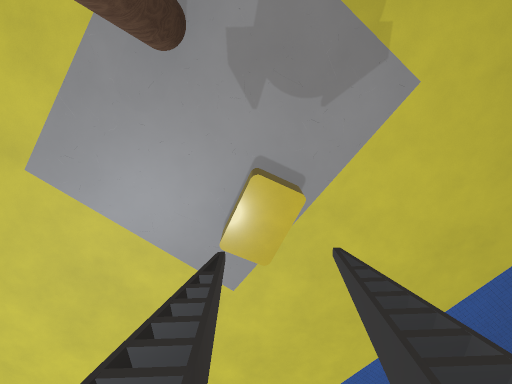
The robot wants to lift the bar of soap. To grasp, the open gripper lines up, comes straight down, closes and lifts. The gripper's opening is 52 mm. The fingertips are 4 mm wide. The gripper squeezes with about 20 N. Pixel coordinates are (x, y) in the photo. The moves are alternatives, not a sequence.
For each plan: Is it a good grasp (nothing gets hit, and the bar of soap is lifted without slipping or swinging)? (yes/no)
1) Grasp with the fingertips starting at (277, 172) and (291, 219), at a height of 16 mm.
no
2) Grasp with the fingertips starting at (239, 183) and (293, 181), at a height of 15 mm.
no
